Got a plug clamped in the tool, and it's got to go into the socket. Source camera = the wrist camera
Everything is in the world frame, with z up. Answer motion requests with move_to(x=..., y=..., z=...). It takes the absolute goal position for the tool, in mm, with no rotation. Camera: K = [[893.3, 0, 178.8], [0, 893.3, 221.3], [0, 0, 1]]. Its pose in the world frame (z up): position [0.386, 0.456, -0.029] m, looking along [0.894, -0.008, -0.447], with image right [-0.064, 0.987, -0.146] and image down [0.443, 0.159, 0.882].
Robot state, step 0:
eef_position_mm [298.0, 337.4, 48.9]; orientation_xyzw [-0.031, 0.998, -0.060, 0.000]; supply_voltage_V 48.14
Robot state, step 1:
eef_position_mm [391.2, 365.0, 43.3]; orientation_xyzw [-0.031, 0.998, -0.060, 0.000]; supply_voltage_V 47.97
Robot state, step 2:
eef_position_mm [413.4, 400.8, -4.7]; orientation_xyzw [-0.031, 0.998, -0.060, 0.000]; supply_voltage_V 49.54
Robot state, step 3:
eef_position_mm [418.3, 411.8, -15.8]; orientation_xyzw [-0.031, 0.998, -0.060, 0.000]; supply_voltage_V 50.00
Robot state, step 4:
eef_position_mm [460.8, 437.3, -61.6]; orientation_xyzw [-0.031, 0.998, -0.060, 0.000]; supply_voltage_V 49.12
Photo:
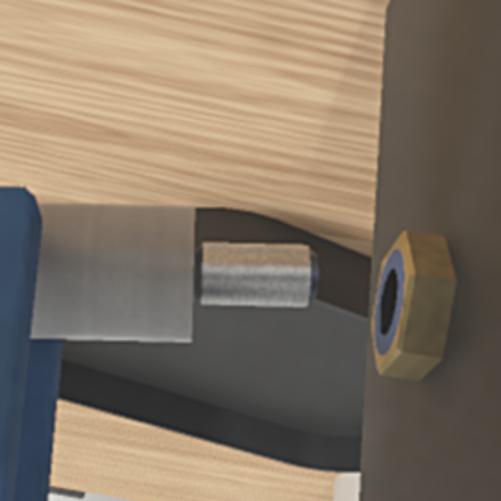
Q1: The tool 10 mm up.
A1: move_to(x=460.8, y=437.3, z=-51.6)
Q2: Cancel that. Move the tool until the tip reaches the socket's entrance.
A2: move_to(x=461.9, y=444.3, z=-60.7)
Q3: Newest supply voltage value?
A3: 49.12 V
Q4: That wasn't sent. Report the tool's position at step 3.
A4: [418.3, 411.8, -15.8]
